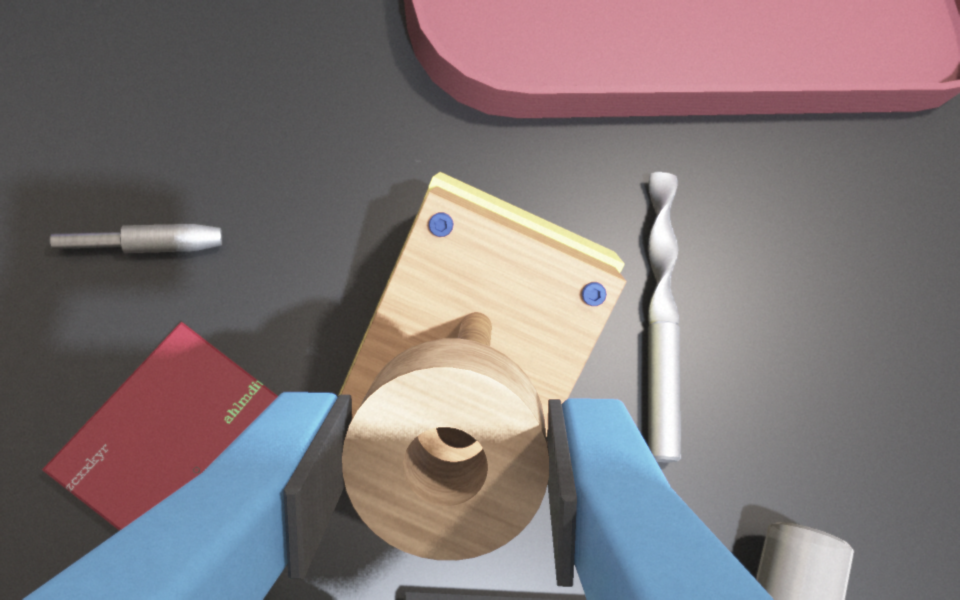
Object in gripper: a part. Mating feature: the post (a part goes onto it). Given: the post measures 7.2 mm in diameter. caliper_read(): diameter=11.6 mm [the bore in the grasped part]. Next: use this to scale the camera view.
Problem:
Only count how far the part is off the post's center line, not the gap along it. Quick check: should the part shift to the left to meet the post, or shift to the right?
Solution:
It should shift to the right.

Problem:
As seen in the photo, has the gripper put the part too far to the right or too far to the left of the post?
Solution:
It has put it too far to the left.
